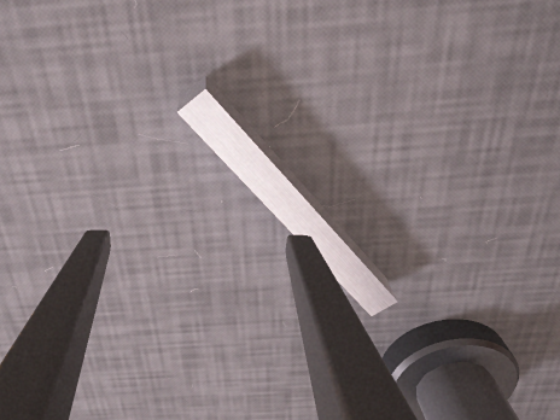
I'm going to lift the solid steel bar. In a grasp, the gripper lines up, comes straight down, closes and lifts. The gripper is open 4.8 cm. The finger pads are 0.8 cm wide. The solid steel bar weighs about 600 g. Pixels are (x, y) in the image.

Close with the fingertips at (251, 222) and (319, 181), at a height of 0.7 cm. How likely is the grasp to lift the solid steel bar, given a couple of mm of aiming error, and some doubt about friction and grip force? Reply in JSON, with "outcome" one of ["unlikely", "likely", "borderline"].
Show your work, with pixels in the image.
Way in: clear.
The fingers overlap it by 1.5 cm from their tips.
Width at the pads: 1.9 cm
Once gripped, the pads press on it head-on.
Weight: about 600 g
Center of mass: (295, 205), 0.3 cm horizontally from the middle of where it's gripped
The pads can hold that.
Answer: {"outcome": "likely"}
